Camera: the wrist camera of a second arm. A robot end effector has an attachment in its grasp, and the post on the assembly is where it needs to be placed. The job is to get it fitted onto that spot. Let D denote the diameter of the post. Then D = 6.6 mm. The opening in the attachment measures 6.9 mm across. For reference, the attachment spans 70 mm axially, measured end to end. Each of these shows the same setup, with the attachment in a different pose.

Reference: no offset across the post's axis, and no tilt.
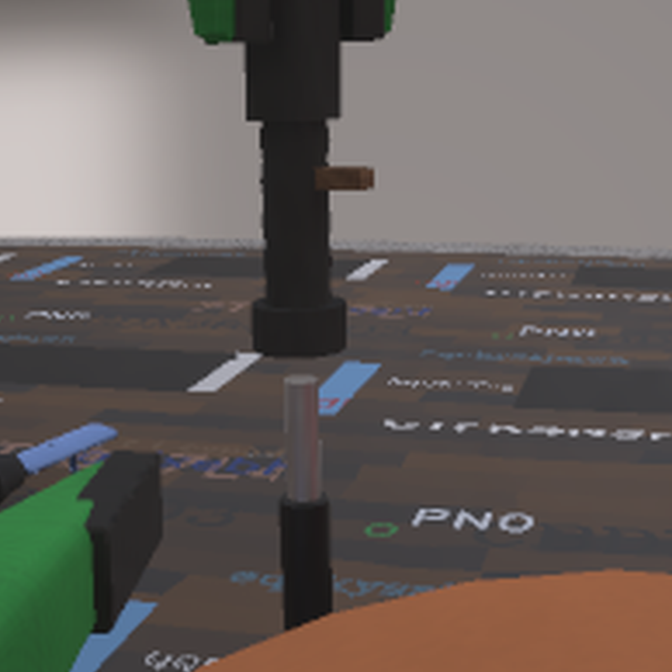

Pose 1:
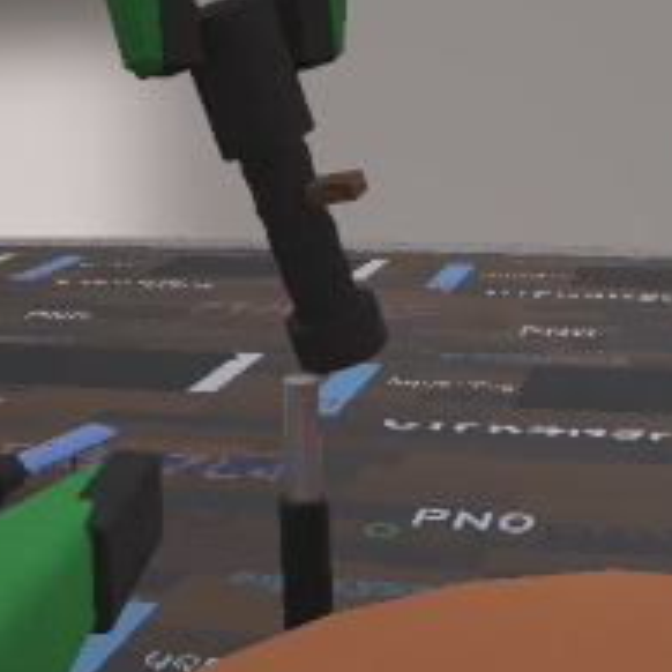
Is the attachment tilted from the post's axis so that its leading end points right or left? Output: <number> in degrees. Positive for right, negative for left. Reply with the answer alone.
17.5

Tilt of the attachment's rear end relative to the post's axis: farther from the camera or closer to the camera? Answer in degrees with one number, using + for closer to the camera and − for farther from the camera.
11.3

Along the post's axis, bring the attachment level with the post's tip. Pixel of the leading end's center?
(345, 376)

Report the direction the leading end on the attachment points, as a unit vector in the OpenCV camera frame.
[0.30, 0.86, 0.40]

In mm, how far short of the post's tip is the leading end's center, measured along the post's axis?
5.3 mm

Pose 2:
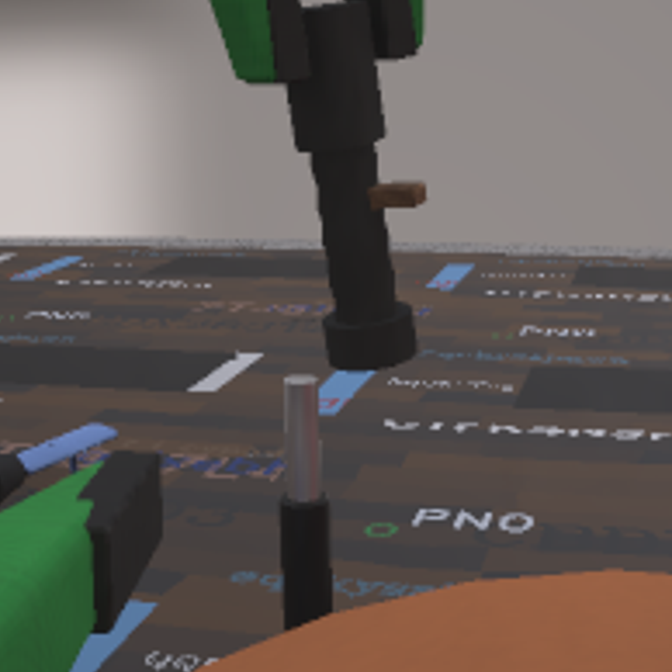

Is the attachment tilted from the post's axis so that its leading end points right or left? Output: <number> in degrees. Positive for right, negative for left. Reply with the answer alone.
7.4

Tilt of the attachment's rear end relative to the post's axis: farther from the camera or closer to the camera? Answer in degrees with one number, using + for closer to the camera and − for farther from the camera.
4.6

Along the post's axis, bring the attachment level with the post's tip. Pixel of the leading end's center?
(373, 363)

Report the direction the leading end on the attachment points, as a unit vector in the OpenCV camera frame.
[0.14, 0.94, 0.30]

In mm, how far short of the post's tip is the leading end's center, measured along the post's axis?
1.5 mm

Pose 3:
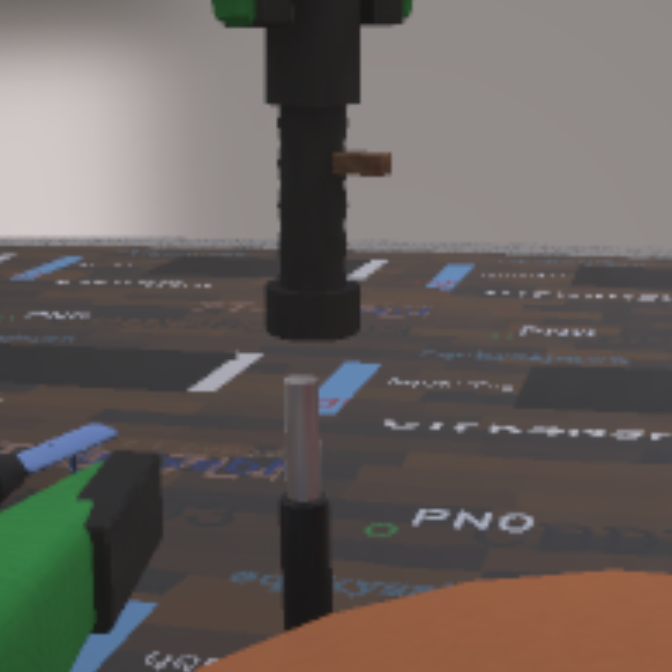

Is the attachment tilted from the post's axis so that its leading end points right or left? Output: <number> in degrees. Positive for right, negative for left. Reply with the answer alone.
-1.1

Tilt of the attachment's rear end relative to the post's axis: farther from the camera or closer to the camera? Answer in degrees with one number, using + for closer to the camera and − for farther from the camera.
2.1

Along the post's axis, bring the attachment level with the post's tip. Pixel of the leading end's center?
(314, 376)

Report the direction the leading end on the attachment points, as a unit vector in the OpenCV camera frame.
[-0.01, 0.97, 0.26]

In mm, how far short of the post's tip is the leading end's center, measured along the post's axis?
9.1 mm

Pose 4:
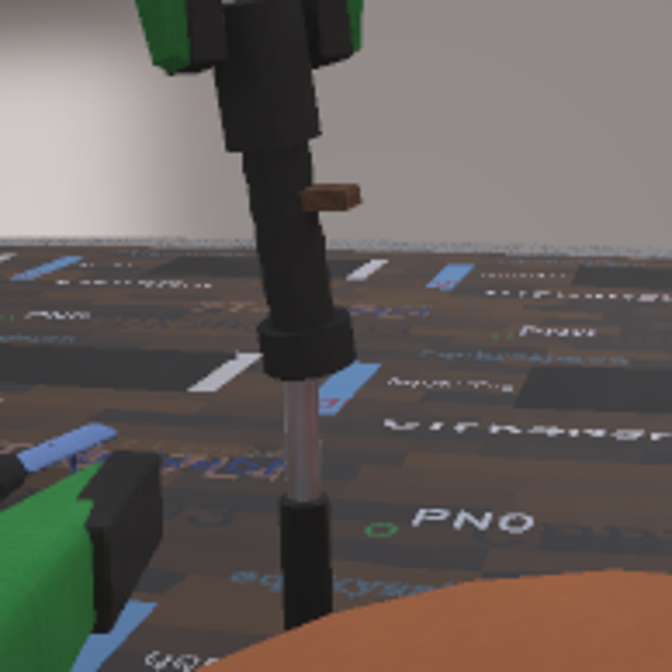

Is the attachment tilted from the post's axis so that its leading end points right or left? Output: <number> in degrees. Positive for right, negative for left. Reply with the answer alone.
7.6

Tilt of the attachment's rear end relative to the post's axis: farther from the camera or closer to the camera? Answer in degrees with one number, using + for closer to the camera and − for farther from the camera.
5.2

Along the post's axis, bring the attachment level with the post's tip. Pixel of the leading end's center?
(310, 378)

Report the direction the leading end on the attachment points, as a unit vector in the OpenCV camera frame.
[0.14, 0.94, 0.32]

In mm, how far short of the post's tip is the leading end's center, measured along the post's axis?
2.7 mm

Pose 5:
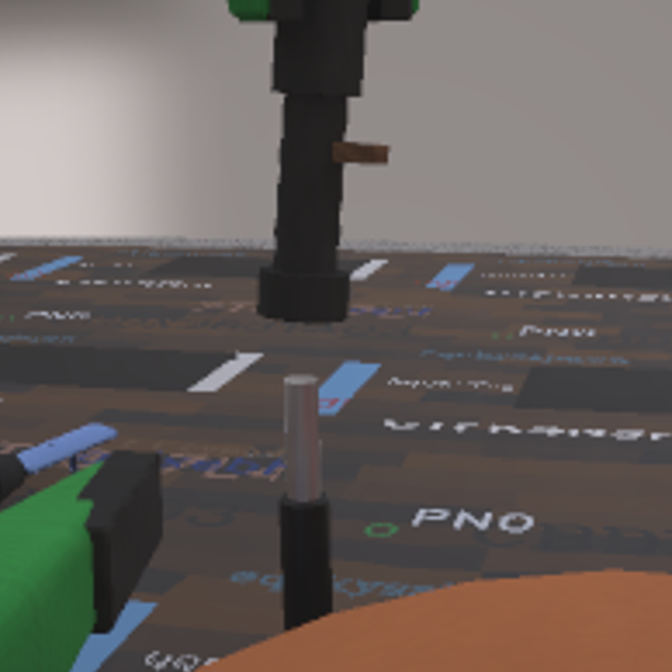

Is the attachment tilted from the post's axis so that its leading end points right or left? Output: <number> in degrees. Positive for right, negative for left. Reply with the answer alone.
-4.9

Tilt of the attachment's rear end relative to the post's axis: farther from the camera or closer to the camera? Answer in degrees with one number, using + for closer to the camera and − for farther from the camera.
-2.9

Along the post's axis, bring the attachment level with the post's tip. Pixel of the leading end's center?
(303, 367)

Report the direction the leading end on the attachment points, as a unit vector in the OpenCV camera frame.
[-0.07, 0.98, 0.17]

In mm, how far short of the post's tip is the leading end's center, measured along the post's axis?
10.3 mm

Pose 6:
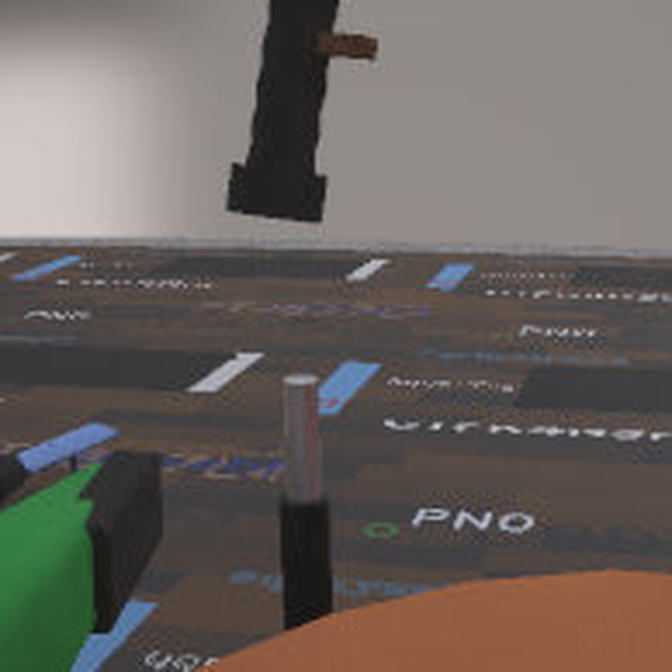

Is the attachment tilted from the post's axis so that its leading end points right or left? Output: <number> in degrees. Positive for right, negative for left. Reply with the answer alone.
-9.3

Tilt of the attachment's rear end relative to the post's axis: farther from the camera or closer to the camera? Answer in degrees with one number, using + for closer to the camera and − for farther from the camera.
-5.8

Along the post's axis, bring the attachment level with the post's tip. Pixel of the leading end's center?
(278, 383)

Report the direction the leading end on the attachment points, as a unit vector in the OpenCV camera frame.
[-0.14, 0.98, 0.11]

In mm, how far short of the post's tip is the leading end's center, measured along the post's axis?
31.6 mm

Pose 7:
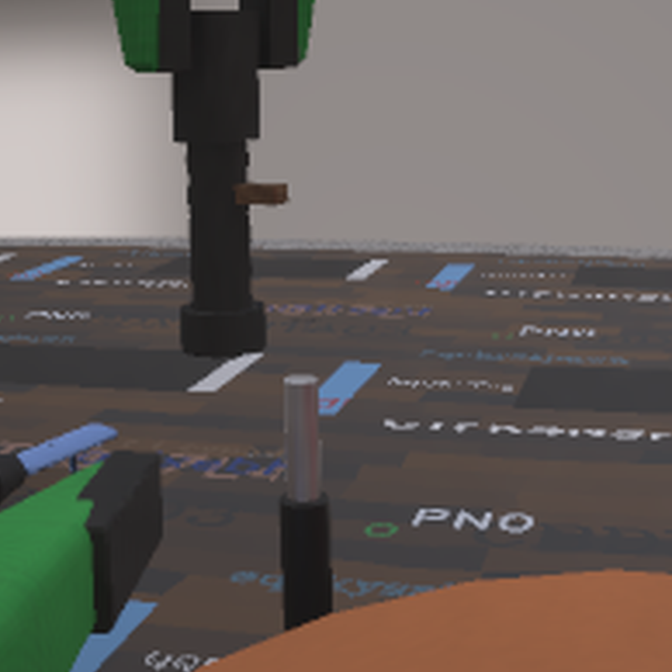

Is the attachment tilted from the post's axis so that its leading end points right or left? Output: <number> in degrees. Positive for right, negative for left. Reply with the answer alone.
0.0

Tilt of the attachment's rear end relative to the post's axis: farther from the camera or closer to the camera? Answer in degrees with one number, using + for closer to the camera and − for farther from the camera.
0.0

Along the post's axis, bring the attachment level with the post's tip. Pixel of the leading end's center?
(224, 352)

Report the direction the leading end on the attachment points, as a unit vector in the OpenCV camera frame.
[0.01, 0.97, 0.22]

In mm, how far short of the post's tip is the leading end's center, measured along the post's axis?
0.9 mm
